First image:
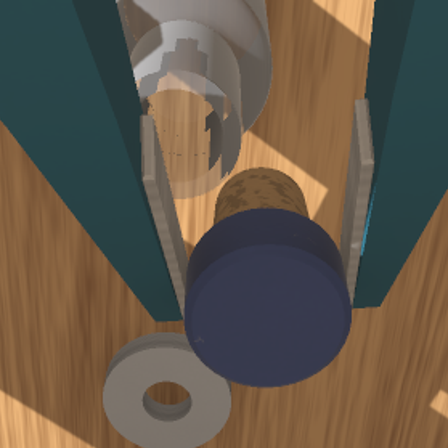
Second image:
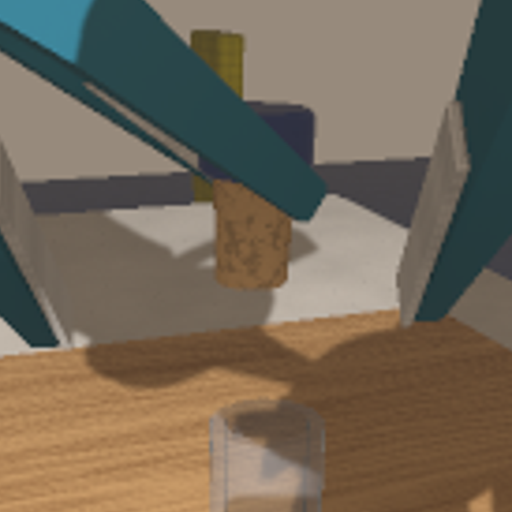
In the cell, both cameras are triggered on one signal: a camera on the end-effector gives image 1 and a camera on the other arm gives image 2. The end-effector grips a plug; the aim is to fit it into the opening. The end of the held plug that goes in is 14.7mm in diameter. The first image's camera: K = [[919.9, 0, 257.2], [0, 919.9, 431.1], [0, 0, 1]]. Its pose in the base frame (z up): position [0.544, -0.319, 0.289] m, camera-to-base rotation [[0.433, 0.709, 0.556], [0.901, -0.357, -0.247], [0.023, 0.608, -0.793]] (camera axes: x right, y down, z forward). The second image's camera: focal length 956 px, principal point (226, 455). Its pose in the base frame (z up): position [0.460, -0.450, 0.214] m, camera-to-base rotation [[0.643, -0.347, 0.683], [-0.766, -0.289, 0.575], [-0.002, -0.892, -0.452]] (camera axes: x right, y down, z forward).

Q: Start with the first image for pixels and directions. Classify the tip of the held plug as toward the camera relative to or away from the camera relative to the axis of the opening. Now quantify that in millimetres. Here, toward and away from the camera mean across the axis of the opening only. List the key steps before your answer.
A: The first image: tip at (260, 210), opening at (176, 137)
The second image: tip at (251, 280), opening at (267, 421)
Let g be the gap along the axis, d the offset away from the first image's camera, and s the offset to the right in the first image
s ≈ 13.5 mm
In the first image it looks 8.2 mm out along the axis: 0.34 g + 0.93 d - 0.12 s = 8.2
In the second image it looks 26.5 mm out along the axis: 0.91 g + 0.17 d + 0.38 s = 26.5
Solving: g = 23.1 mm, d = 2.1 mm
Answer: away, 2.1 mm

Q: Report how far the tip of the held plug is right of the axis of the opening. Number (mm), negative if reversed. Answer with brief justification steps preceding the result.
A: Tip at (260, 210), opening at (176, 137)
Gap along the axis ≈ 23.2 mm
Pushed straight in, it lands at (257, 152)
Its miss has a component of 81.3 px right
Scale that way ≈ 6.04 px/mm
Offset = 81.3 / 6.04 = 13.5 mm
Answer: 13.5
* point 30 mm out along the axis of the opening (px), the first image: (166, 213)
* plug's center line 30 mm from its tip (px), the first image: (268, 321)
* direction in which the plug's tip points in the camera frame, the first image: [-0.03, -0.63, 0.77]
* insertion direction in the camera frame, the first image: [-0.02, -0.61, 0.79]
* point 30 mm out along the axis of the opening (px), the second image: (270, 263)
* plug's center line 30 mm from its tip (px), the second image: (257, 111)
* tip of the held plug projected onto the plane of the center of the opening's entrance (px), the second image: (249, 393)

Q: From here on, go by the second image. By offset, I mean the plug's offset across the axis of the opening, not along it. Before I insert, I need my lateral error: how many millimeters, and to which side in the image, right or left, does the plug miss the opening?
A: 3.5 mm, left

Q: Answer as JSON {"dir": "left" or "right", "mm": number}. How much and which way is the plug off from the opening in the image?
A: {"dir": "left", "mm": 3.5}

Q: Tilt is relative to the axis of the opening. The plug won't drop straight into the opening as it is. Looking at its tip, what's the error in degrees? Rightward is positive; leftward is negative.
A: -2°

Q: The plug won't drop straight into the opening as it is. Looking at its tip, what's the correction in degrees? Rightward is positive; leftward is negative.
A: +2°
